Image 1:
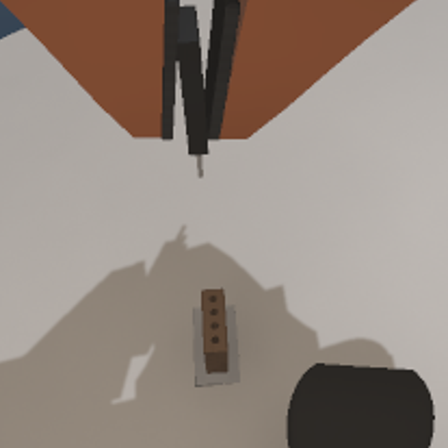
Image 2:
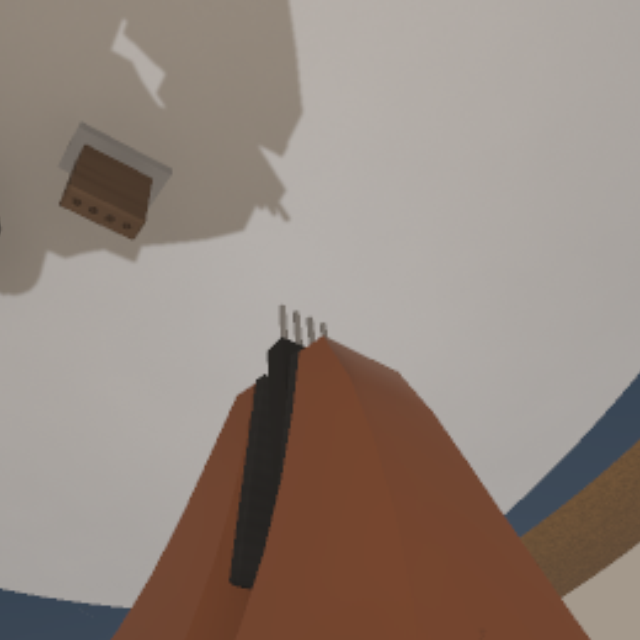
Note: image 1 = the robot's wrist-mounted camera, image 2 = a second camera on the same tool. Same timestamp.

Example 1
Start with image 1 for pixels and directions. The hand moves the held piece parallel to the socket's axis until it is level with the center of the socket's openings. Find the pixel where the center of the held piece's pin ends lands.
(200, 172)
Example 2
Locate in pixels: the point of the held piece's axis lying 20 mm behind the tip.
(192, 83)
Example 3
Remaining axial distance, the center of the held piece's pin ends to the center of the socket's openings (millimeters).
3.4 mm
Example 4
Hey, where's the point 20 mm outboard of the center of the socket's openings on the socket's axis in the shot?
(208, 251)
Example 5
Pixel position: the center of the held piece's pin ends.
(199, 161)
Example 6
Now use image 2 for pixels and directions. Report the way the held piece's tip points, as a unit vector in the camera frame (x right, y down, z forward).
[-0.09, -0.55, 0.83]
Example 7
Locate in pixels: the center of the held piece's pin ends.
(302, 315)
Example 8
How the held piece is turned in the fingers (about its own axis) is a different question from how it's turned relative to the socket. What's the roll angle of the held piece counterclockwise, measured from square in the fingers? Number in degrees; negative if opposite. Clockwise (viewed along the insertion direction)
0
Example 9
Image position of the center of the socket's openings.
(101, 215)
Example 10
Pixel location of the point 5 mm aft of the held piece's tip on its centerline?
(305, 341)
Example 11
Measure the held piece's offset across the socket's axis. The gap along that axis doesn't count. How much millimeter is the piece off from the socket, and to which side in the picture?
28.9 mm to the right
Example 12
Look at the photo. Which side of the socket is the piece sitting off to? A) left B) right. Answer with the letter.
B
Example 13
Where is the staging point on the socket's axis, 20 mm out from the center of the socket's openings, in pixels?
(74, 329)
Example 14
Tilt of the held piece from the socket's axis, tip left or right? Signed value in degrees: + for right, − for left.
3
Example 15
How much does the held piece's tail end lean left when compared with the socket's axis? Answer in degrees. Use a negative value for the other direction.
3
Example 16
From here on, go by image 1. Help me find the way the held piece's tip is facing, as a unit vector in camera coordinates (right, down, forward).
[0.13, 0.49, 0.86]
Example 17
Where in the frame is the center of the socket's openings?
(214, 318)
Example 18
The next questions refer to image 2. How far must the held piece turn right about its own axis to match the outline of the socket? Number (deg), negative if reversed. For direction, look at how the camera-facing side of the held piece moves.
0
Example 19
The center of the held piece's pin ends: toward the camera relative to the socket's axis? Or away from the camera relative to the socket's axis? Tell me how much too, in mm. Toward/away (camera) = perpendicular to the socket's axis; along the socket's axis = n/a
Away, 15.7 mm
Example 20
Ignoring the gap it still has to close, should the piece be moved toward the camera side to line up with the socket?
Yes
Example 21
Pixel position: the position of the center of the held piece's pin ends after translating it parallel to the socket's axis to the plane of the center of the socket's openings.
(300, 299)
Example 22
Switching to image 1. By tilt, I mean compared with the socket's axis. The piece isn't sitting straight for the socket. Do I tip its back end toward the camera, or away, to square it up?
Away
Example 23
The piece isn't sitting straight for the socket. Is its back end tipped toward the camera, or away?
Toward
